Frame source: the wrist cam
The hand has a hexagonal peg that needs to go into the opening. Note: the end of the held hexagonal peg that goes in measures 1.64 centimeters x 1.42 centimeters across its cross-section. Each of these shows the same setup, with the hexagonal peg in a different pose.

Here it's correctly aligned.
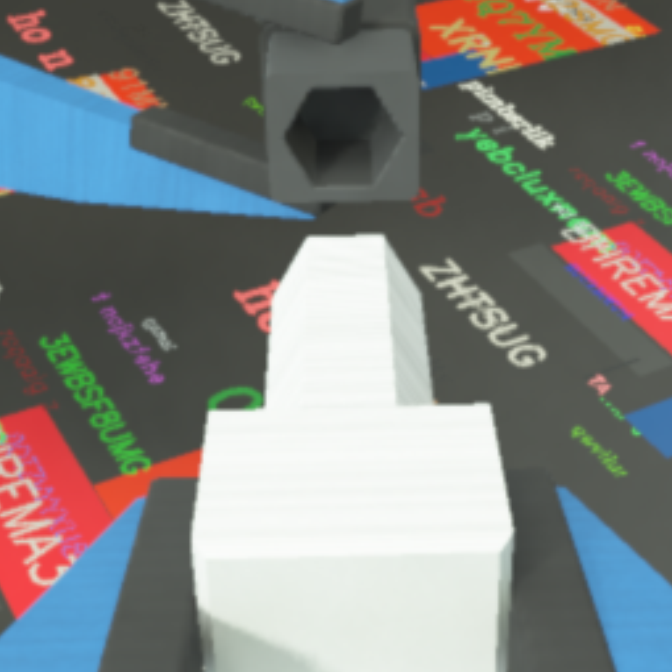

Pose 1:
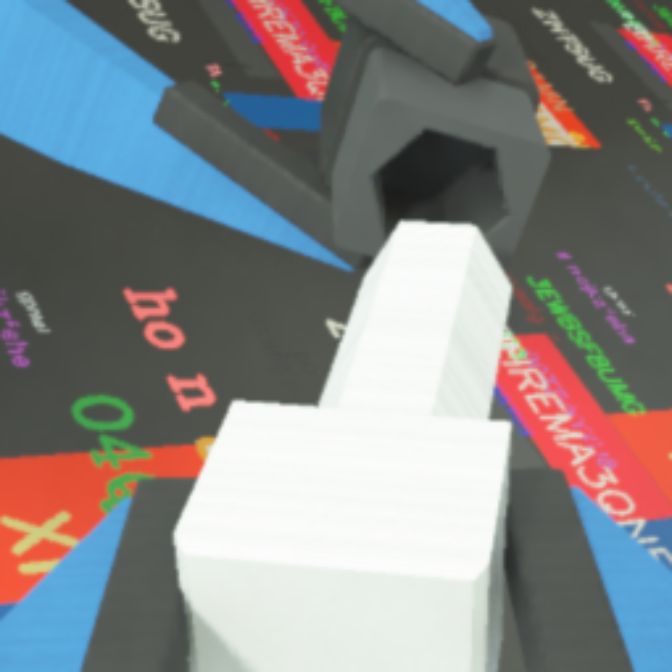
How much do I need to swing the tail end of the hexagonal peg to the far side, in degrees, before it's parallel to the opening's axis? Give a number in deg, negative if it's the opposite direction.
-1
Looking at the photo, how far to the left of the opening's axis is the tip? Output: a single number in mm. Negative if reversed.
+1.8
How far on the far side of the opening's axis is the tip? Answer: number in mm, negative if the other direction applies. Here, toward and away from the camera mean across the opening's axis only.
+4.5
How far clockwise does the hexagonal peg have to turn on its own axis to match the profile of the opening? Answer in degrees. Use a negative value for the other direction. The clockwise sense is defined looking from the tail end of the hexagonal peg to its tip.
+18
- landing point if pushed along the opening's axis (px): (431, 234)

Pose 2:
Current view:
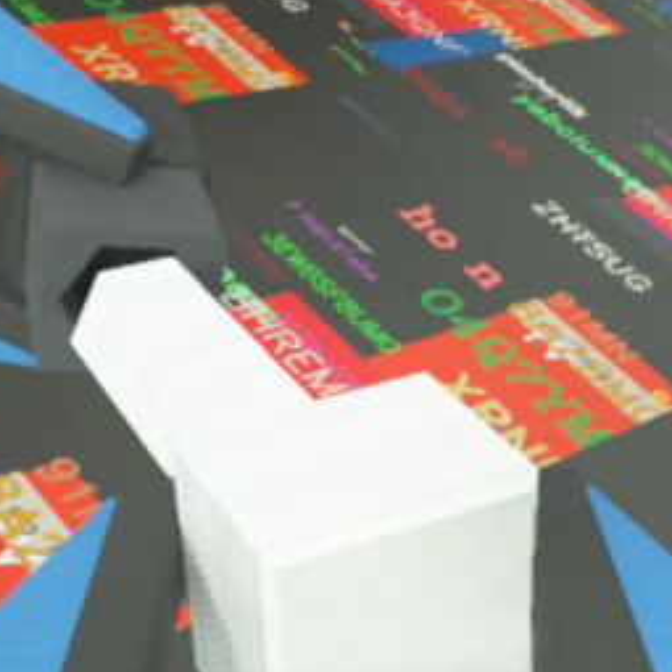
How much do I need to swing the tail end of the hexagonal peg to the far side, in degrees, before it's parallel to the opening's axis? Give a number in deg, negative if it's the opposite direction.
+3
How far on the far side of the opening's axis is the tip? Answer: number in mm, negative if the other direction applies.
-5.5
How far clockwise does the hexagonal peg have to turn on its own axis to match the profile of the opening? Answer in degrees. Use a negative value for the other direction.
+12
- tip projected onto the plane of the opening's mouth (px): (125, 264)

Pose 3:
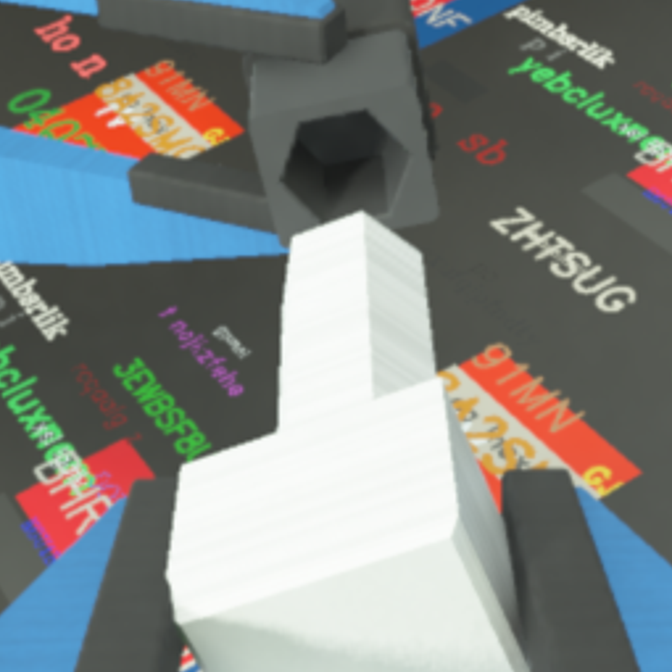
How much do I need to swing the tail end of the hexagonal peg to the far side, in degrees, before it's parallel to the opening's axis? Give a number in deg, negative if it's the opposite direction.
0
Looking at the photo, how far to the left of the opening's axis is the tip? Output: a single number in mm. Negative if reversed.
0.0
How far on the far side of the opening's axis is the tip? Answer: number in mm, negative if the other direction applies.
-0.1
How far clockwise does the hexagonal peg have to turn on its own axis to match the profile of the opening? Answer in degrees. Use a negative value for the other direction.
+10
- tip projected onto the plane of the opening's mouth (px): (345, 169)

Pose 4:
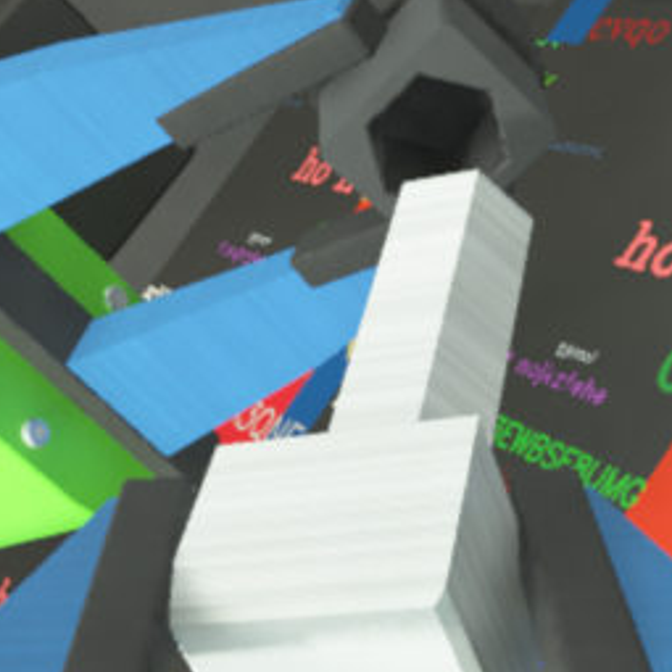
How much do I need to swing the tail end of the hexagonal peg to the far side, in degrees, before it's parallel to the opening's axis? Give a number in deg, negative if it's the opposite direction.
-9
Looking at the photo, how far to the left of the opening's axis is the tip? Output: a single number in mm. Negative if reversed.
-0.7
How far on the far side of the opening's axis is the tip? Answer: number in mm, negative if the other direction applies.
+4.5
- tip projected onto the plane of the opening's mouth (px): (450, 178)

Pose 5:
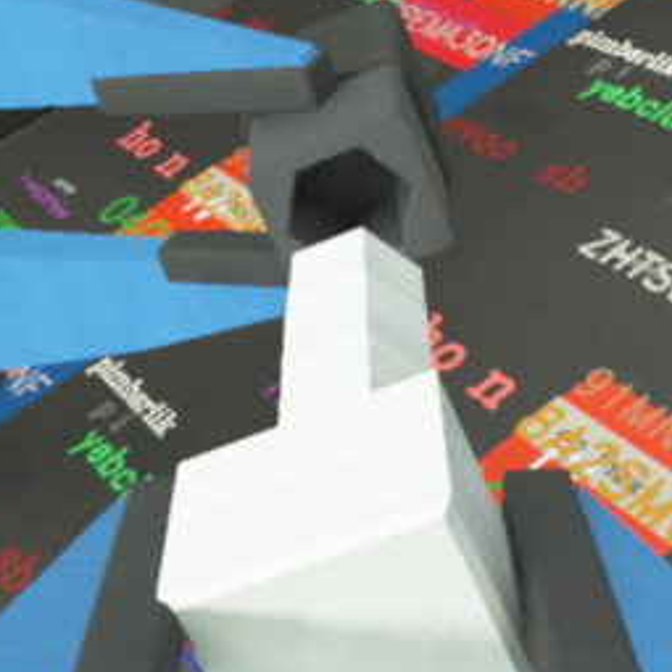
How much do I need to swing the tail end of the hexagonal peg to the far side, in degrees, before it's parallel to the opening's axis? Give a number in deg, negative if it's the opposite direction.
0
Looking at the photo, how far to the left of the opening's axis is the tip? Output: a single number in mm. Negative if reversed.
0.0
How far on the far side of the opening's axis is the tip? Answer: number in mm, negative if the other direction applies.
+0.1
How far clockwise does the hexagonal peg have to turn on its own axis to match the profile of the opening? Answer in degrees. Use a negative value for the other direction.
0
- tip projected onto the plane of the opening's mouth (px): (350, 211)

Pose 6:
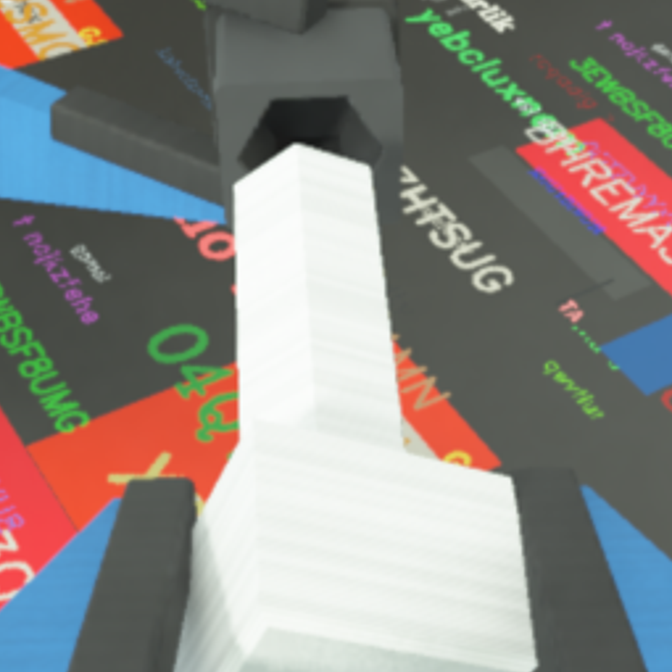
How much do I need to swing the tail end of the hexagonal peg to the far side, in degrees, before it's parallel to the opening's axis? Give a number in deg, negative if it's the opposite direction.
-9
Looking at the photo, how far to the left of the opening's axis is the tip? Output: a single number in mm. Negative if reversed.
+0.9
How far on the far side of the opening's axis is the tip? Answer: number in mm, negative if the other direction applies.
-3.2
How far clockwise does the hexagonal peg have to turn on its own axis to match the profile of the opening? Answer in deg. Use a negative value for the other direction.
-23
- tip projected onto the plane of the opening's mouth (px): (301, 132)

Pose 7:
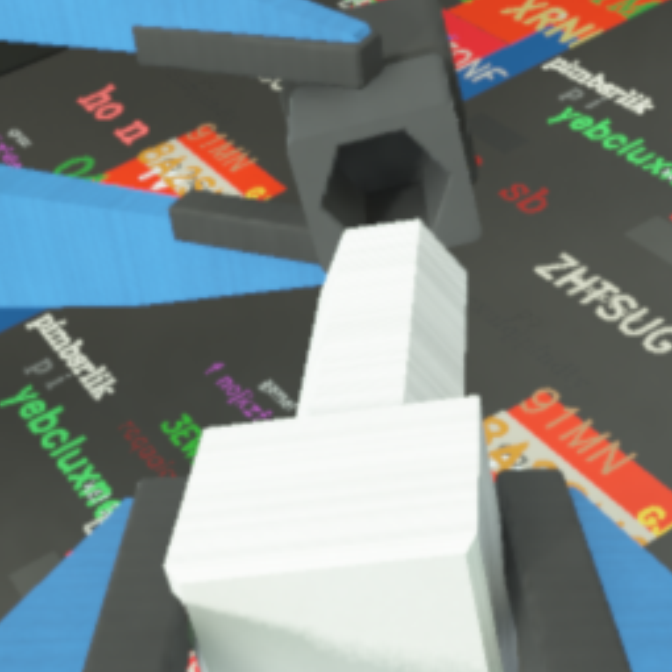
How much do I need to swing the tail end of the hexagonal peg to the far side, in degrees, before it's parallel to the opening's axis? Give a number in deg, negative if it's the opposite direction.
-2
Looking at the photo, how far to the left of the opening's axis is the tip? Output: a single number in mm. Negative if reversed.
-0.1
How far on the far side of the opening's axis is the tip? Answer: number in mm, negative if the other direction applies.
0.0
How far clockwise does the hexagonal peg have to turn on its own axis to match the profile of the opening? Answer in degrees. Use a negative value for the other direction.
-3
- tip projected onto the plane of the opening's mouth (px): (386, 191)
